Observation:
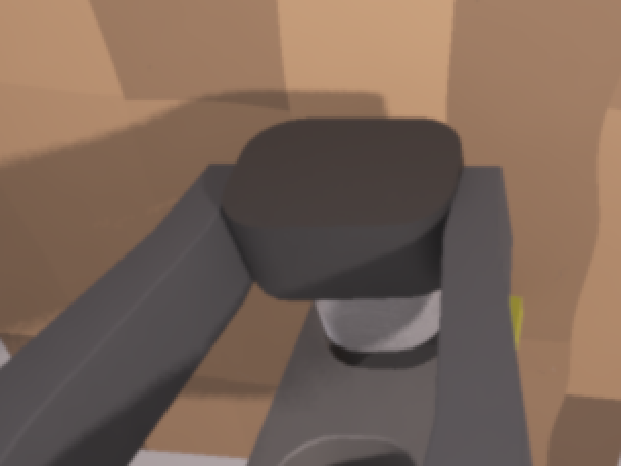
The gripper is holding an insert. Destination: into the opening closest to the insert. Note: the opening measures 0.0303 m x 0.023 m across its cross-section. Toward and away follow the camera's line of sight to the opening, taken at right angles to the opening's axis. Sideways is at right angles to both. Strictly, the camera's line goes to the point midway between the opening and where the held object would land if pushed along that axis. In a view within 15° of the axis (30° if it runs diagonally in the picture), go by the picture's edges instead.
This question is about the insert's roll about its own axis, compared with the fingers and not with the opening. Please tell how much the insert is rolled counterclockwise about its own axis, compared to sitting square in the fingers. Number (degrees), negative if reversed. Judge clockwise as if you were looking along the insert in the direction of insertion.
5
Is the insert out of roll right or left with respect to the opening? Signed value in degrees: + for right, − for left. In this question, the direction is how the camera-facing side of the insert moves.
5
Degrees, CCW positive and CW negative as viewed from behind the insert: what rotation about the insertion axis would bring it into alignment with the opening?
-5°
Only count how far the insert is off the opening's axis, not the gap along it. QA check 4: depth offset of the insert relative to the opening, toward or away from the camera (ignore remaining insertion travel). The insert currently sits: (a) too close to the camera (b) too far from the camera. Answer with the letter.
a
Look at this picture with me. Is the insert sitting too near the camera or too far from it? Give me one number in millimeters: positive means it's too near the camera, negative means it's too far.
+3 mm
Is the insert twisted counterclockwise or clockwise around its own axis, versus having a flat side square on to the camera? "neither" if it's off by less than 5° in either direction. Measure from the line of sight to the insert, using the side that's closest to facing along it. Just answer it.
clockwise
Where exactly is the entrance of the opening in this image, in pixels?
(392, 324)
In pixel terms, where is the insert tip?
(388, 314)
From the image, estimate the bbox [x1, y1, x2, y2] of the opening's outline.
[327, 286, 455, 367]
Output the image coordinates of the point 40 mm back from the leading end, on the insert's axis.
(354, 193)
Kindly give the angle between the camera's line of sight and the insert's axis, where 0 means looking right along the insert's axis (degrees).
38°
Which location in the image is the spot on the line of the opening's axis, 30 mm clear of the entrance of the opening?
(369, 243)
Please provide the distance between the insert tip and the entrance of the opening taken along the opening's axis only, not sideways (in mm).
8 mm
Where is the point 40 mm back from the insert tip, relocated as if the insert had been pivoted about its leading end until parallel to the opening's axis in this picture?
(355, 194)
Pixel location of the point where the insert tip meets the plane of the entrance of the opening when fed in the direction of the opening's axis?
(393, 334)
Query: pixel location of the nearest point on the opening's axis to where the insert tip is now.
(386, 304)
